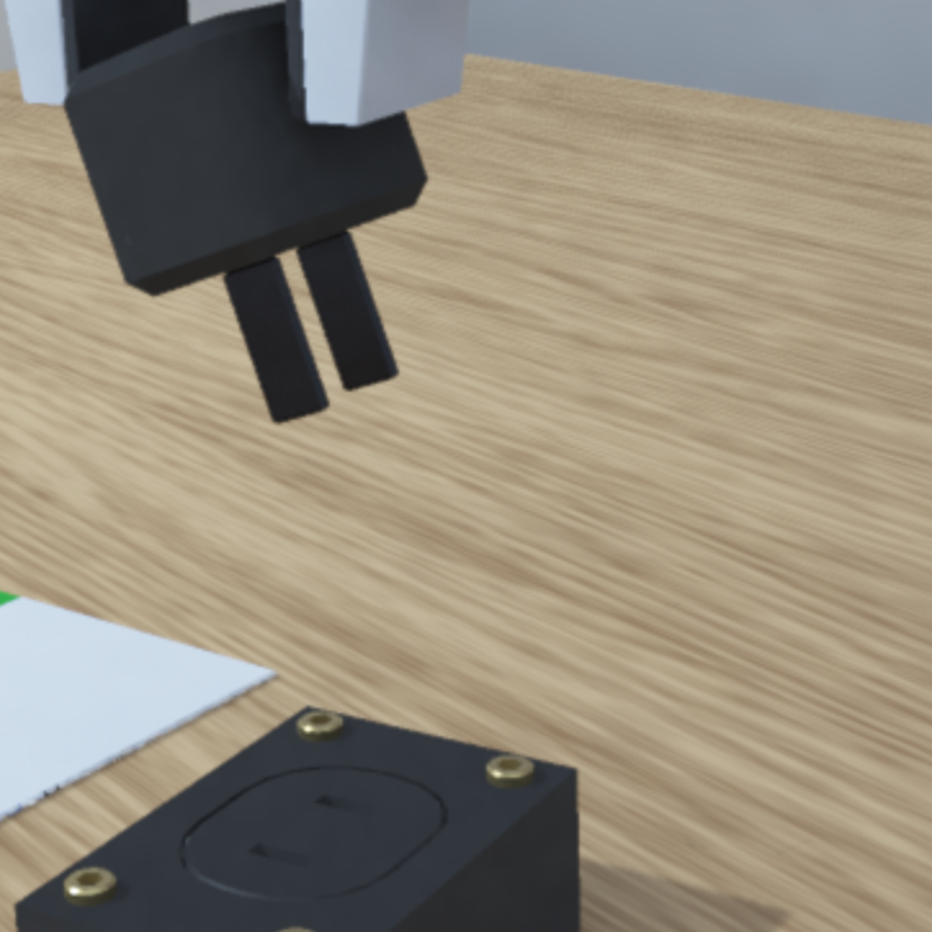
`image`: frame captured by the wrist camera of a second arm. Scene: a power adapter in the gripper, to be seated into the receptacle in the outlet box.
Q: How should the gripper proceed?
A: Tilt the power adapter's top 16° right and 13° to the near side, pivoting on its leading end. Move the power adapter 5 mm left and 3 mm to the far side. Then guide it straight in.
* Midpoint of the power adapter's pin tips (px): [338, 400]
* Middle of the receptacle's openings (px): [314, 829]
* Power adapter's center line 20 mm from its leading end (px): [272, 210]
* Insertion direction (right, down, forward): [0.05, 0.97, 0.25]
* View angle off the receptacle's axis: 63°
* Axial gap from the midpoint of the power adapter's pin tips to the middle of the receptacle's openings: 48 mm
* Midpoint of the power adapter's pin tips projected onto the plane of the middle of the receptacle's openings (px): [359, 842]
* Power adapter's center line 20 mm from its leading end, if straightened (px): [329, 204]
